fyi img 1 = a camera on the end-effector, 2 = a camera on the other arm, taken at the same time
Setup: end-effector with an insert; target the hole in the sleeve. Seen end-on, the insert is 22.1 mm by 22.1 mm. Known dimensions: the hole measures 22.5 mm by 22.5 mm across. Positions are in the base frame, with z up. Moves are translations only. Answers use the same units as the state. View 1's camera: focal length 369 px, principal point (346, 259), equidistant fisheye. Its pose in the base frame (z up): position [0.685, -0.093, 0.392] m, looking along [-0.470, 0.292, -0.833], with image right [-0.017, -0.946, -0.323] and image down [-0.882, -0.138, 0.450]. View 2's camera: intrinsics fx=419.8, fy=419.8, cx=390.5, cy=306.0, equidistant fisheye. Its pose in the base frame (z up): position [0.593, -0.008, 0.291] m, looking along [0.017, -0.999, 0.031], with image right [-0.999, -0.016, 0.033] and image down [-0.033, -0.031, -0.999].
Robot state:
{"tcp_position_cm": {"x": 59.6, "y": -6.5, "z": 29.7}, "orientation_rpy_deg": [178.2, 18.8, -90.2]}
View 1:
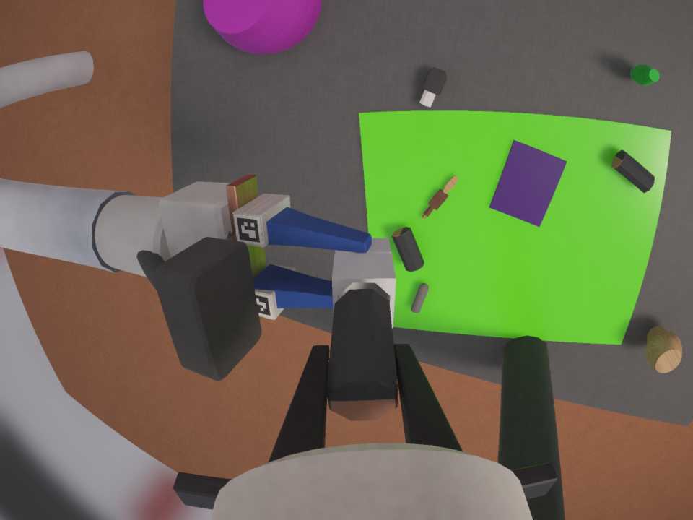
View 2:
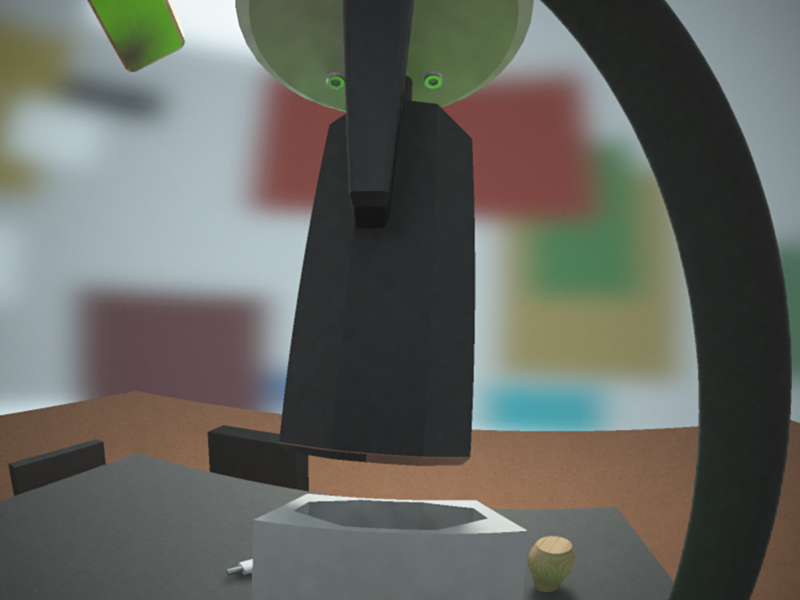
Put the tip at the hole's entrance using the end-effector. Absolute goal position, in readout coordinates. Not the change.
{"x": 59.4, "y": -6.4, "z": 29.0}
